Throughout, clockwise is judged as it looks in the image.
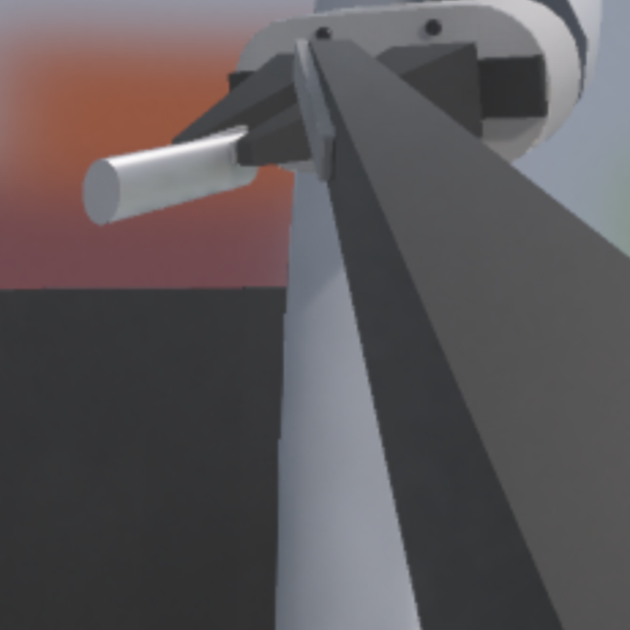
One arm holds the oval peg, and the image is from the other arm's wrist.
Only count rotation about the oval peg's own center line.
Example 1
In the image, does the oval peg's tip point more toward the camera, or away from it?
toward
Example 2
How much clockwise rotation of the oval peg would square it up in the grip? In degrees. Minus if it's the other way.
-9
